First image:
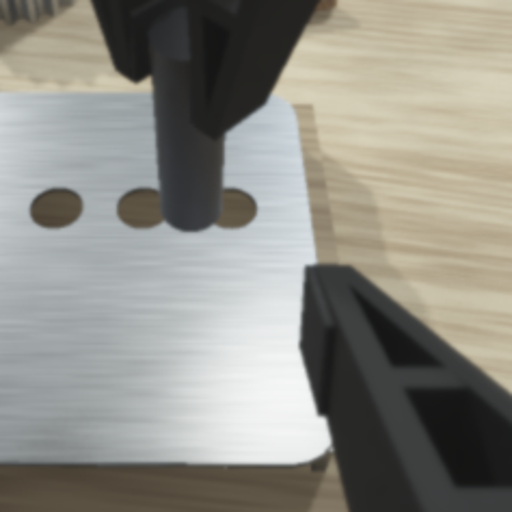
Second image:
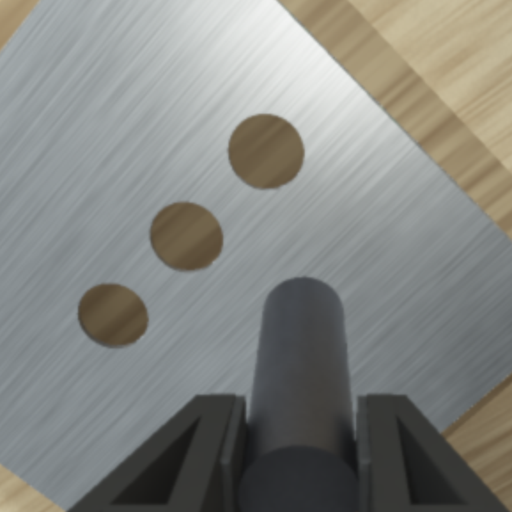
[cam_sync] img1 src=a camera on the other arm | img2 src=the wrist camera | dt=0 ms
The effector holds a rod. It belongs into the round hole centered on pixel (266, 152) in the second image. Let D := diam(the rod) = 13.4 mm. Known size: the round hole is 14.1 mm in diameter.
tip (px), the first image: (191, 206)
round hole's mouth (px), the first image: (230, 207)
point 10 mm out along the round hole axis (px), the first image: (232, 182)
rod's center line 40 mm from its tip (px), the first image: (189, 67)
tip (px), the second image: (303, 314)
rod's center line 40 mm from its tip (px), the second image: (300, 456)
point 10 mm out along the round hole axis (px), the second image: (261, 163)
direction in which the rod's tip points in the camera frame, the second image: [-0.03, -0.42, 0.91]
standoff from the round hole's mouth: 25.1 mm
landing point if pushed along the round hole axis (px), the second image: (308, 266)
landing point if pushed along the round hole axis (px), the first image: (190, 273)
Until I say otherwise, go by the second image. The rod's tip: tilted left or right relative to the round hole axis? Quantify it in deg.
left, 2°
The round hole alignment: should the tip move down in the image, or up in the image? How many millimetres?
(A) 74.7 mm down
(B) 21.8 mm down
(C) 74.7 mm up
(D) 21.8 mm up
D
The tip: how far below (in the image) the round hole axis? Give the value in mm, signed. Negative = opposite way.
21.8
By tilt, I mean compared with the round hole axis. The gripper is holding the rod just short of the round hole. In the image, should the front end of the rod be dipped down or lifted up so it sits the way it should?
down
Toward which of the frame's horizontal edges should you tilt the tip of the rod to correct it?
Toward the bottom edge
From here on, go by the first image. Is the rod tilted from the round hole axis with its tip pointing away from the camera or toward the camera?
away
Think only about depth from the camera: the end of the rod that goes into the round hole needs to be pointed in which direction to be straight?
Toward the camera
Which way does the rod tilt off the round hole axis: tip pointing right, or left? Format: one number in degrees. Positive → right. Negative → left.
1
